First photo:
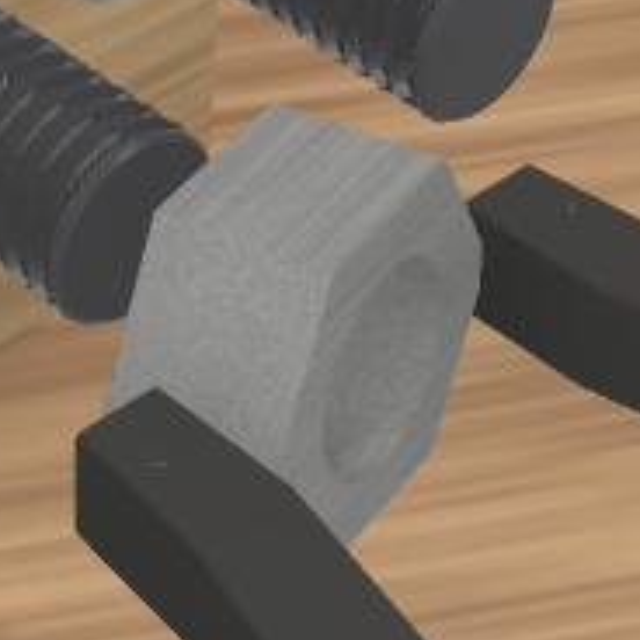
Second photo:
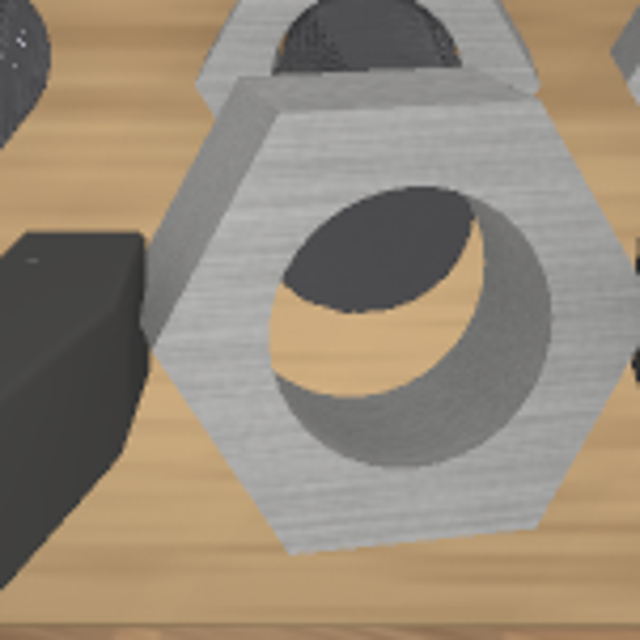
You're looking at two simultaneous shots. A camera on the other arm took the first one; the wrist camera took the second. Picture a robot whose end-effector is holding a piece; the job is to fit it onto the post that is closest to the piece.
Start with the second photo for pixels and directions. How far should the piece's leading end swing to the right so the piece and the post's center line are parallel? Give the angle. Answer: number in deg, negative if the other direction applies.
14
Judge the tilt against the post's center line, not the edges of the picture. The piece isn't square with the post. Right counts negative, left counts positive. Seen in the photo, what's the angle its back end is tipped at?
-14°
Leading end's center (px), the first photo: [215, 307]
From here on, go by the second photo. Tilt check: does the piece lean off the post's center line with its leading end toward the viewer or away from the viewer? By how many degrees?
Away, 5 degrees
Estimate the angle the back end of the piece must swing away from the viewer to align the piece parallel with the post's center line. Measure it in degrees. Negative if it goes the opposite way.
5
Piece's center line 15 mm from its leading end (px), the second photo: [406, 322]
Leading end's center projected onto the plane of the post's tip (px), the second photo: [360, 233]
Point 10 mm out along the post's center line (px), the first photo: [216, 287]
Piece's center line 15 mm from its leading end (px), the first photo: [364, 362]
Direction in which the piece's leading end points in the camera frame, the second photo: [-0.24, -0.23, 0.94]
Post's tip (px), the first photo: [138, 232]
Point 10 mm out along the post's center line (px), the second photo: [359, 244]
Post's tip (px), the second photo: [360, 207]
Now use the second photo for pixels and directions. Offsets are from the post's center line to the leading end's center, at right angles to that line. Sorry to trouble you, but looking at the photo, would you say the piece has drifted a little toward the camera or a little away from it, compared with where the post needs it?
away
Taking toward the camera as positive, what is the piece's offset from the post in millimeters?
-2 mm
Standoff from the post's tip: 10 mm
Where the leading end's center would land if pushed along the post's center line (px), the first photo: [137, 253]
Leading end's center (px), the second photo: [358, 271]
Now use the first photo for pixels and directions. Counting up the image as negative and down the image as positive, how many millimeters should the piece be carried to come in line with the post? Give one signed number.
-2 mm
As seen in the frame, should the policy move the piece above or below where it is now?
Above
